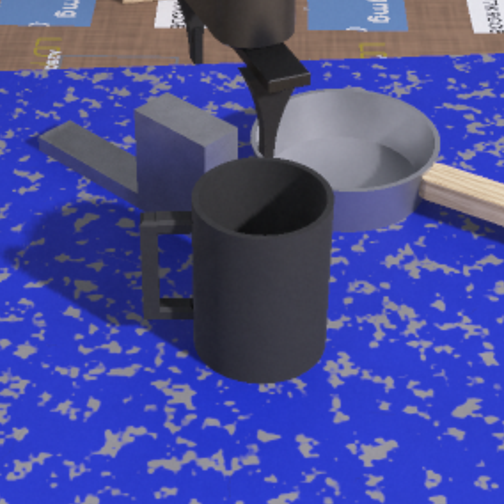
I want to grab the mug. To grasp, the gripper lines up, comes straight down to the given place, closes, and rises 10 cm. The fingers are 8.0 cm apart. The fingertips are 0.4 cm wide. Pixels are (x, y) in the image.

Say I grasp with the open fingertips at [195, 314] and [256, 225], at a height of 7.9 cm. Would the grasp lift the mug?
Yes.
